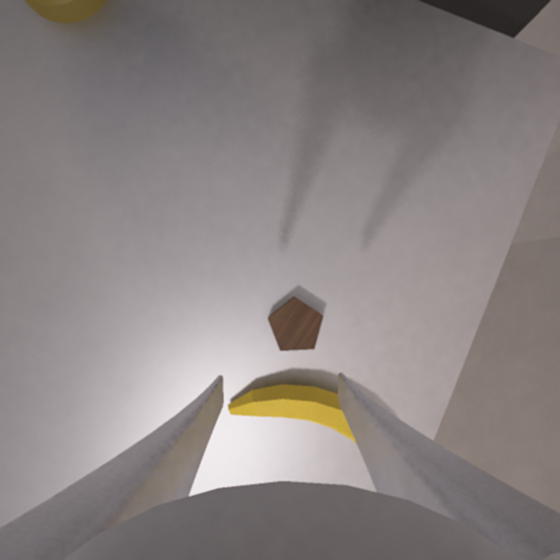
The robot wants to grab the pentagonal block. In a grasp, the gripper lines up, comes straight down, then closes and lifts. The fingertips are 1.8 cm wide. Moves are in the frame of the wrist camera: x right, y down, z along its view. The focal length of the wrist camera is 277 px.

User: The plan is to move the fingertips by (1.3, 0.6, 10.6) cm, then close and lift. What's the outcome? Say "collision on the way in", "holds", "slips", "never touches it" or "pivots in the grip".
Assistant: holds

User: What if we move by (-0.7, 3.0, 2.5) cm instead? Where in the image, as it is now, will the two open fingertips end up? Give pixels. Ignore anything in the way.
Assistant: (221, 421) and (319, 419)

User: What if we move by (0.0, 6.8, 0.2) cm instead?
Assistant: (224, 510) and (337, 507)
